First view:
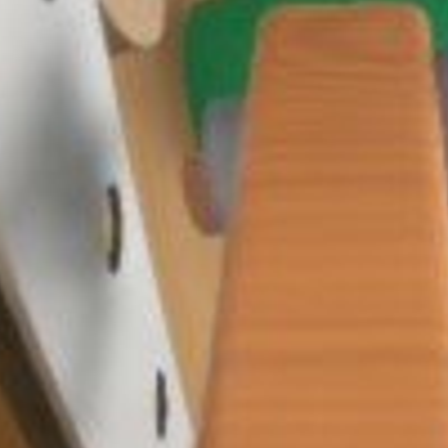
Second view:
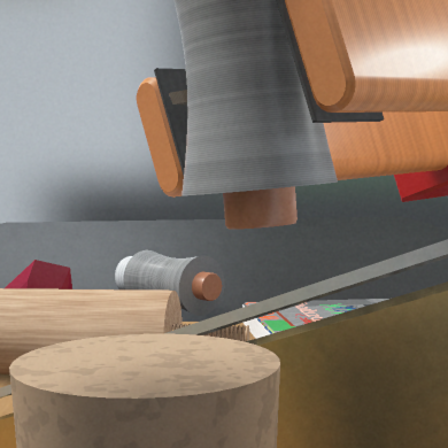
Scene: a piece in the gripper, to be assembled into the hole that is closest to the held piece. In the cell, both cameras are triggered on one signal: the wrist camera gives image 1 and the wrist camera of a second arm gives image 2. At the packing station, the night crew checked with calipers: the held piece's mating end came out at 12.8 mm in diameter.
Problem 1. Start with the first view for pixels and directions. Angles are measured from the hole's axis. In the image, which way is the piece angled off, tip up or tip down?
Tip down
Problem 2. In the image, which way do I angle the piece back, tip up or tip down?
Tip up
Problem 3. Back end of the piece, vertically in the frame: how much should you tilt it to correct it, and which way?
12°, down
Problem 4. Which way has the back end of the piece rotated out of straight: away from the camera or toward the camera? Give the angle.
Toward the camera, 12°
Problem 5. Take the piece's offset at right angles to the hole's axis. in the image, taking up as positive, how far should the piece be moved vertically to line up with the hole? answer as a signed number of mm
-4.7 mm
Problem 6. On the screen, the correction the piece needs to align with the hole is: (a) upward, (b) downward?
(b) downward
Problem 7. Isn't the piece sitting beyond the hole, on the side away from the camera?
No
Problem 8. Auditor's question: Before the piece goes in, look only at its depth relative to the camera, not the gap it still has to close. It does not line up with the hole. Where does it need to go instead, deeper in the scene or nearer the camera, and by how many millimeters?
Deeper in the scene, 1.5 mm
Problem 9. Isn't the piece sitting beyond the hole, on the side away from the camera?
No
